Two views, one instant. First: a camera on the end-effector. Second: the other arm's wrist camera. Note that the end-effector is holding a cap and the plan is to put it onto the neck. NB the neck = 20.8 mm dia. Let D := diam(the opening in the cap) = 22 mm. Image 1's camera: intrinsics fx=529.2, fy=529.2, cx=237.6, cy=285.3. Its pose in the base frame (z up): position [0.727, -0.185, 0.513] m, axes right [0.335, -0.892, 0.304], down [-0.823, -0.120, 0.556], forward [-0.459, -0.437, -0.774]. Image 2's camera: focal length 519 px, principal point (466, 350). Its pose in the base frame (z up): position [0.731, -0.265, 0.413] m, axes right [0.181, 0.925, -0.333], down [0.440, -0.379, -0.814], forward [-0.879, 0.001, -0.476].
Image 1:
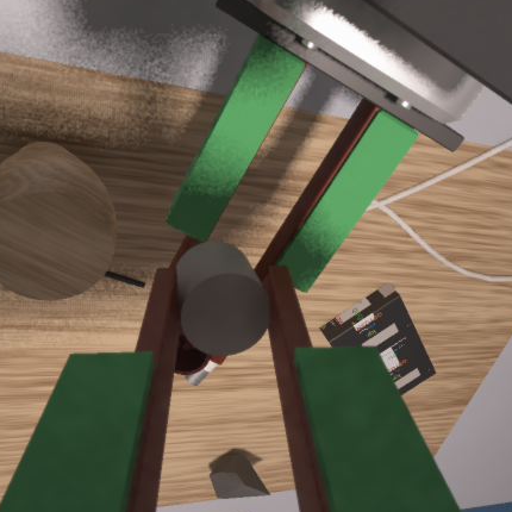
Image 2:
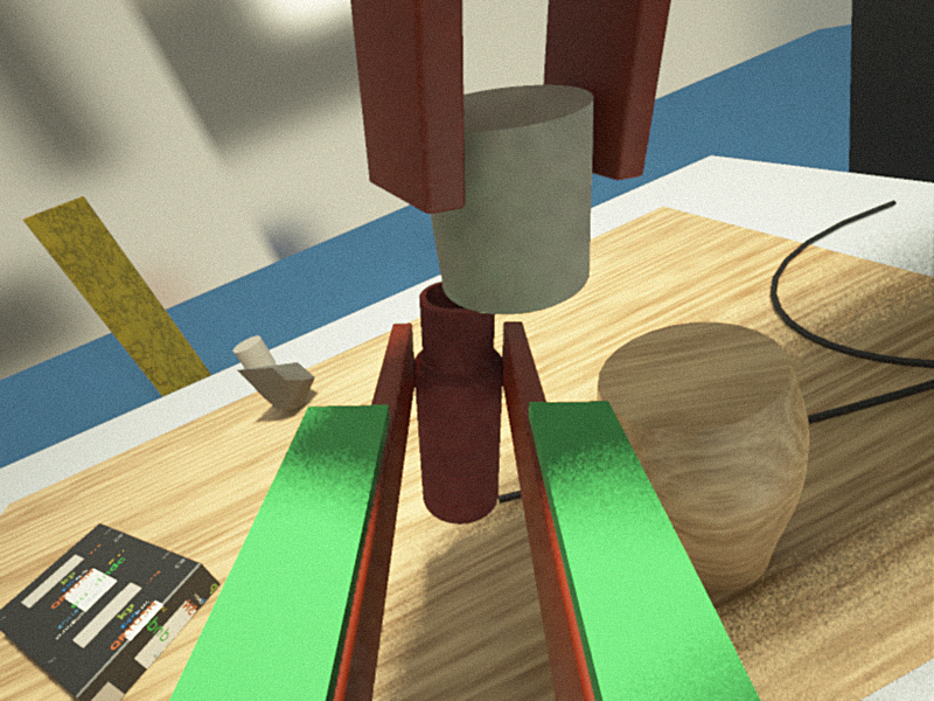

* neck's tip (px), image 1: (184, 353)
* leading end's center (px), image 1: (213, 278)
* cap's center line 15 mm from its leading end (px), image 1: (220, 297)
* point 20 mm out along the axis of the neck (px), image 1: (181, 382)
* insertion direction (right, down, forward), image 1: [-0.04, -0.41, 0.91]
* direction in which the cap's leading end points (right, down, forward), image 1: [-0.18, -0.39, 0.90]
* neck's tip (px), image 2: (457, 294)
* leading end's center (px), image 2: (514, 275)
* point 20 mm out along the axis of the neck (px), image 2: (456, 221)
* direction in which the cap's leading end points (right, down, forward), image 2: [0.12, 0.79, 0.60]
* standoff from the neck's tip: 24.7 mm
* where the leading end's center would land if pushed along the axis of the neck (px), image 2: (509, 390)
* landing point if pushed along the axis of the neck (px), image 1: (213, 251)
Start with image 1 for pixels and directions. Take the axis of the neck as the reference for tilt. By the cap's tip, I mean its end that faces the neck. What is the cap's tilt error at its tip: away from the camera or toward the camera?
The tip is off by 2° away from the camera.
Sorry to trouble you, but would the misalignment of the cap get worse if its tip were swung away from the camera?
Yes
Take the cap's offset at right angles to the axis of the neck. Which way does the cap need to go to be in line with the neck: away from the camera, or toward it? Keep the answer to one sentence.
It needs to go away from the camera.
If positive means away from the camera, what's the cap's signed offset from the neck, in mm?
-44.1 mm
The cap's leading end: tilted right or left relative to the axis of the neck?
left
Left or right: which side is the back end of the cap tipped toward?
Right
